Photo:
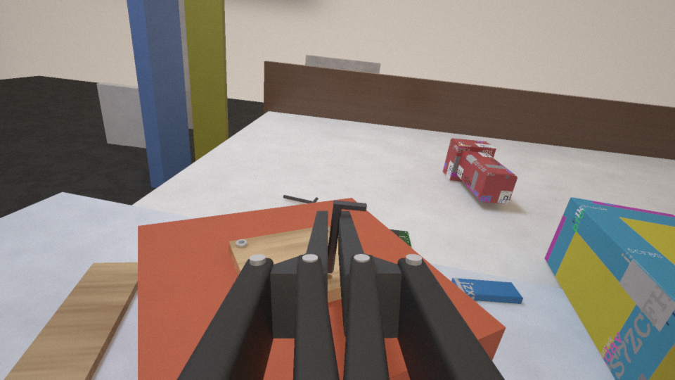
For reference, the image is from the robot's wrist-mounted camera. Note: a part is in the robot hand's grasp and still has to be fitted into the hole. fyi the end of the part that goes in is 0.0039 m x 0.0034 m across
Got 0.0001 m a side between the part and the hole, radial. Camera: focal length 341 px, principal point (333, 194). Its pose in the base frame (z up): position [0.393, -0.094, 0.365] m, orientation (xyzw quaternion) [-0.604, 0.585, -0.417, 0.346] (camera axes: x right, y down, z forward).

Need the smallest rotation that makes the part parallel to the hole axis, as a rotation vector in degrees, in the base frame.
[-1, 0, 0]

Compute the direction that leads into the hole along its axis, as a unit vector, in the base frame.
[0.00, 0.00, -1.00]

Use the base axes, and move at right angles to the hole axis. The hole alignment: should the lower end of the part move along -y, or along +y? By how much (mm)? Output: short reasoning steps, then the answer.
Move right ≈ -0.1 mm, along [-0.09, -1.00, 0.00]
Move farther from the camera ≈ 1.9 mm, along [1.00, -0.09, 0.00]
y: -0.1 × -1.0 + 1.9 × -0.09 = -0.1 mm
Answer: 0.1 mm -y

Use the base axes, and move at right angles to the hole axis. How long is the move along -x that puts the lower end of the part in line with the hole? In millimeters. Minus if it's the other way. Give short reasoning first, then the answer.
Move right ≈ -0.1 mm, along [-0.09, -1.00, 0.00]
Move farther from the camera ≈ 1.9 mm, along [1.00, -0.09, 0.00]
x: -0.1 × -0.09 + 1.9 × 1.0 = 1.9 mm
Answer: -1.9

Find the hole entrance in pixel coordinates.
(328, 276)

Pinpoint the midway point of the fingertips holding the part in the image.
(333, 232)

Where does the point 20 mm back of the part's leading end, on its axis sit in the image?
(334, 234)

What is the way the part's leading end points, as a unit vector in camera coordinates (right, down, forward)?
[-0.11, 0.91, 0.41]

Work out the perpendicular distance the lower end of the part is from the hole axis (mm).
1.9
